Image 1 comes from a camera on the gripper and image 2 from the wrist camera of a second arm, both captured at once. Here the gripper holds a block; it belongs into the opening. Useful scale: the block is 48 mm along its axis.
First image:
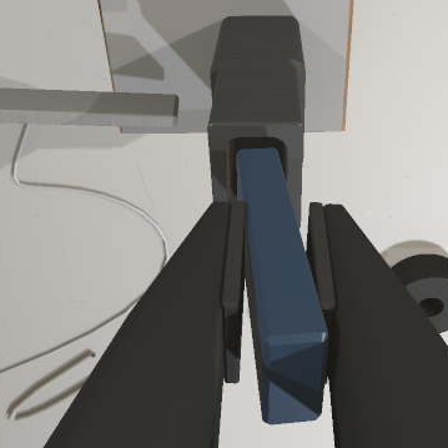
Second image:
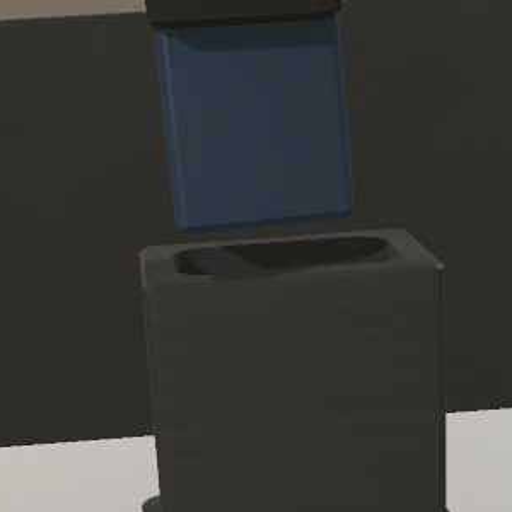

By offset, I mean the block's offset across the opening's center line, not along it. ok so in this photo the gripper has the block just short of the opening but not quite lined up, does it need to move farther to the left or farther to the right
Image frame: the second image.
farther to the right
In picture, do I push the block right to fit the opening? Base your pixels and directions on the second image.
Yes
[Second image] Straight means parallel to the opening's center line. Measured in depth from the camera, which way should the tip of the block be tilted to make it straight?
Away from the camera
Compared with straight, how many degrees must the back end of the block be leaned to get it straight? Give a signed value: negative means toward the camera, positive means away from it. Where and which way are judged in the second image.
-6.9°
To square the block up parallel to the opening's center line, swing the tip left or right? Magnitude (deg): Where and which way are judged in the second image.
left, 2.8 degrees
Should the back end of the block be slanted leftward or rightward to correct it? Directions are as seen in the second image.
It should be slanted rightward.
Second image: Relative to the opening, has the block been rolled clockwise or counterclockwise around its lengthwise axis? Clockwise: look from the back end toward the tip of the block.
clockwise
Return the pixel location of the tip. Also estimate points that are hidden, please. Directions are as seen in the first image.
(256, 182)
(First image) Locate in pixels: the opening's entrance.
(256, 180)
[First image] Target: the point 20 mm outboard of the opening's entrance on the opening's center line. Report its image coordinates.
(254, 245)
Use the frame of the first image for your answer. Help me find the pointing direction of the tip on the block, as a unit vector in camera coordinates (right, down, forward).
[-0.12, -0.48, 0.87]
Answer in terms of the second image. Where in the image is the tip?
(264, 224)
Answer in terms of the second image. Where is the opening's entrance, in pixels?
(284, 254)
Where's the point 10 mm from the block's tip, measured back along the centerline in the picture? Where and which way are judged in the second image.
(253, 116)
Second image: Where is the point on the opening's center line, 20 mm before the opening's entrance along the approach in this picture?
(273, 37)
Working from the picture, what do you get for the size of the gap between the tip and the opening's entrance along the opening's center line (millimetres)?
3 mm
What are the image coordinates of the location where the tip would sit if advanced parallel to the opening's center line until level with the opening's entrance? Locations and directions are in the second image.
(266, 255)
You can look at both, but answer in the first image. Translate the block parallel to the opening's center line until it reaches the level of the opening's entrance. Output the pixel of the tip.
(257, 174)
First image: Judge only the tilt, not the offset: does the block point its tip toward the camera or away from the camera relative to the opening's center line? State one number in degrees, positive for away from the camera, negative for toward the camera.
+2.5
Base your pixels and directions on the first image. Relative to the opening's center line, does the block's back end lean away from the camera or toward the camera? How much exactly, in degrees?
toward, 2.5 degrees
